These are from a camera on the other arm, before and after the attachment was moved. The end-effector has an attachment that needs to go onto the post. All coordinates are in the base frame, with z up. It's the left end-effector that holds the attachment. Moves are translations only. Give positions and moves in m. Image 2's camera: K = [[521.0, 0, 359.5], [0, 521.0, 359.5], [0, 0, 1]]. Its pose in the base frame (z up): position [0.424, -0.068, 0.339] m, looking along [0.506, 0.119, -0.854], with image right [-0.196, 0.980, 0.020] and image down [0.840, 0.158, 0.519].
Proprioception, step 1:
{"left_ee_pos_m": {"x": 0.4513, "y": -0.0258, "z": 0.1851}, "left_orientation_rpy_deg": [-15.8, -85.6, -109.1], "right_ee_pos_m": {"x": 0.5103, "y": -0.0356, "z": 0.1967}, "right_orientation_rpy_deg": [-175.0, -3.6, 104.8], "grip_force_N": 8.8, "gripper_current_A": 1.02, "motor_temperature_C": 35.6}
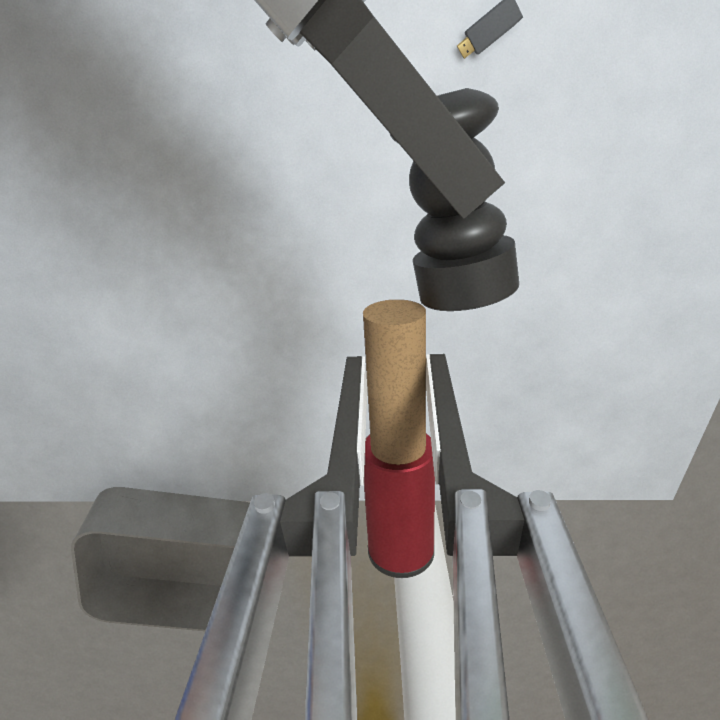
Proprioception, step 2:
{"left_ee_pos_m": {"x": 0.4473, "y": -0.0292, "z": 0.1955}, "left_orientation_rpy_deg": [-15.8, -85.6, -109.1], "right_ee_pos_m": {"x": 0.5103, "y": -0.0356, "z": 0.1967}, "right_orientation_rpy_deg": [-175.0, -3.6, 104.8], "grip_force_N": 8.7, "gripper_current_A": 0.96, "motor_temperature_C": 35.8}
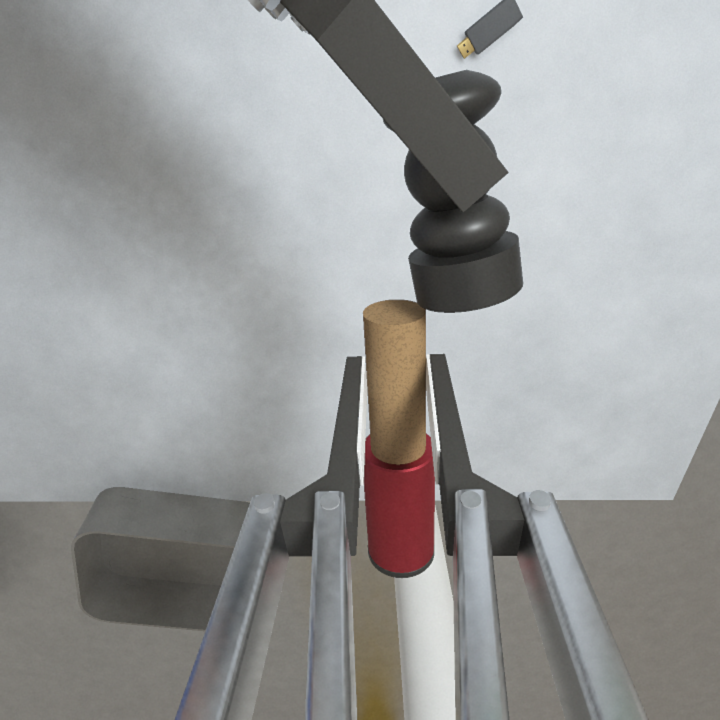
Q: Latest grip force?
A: 8.7 N
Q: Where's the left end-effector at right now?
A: {"x": 0.4473, "y": -0.0292, "z": 0.1955}
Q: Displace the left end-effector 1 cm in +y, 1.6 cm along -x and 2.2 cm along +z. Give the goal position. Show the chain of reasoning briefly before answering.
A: Now at {"x": 0.4473, "y": -0.0292, "z": 0.1955}
Move by {"x": -0.0160, "y": 0.0100, "z": 0.0220}
x: 0.4473 - 0.0160 = 0.4313
y: -0.0292 + 0.0100 = -0.0192
z: 0.1955 + 0.0220 = 0.2175
Answer: {"x": 0.4313, "y": -0.0192, "z": 0.2175}
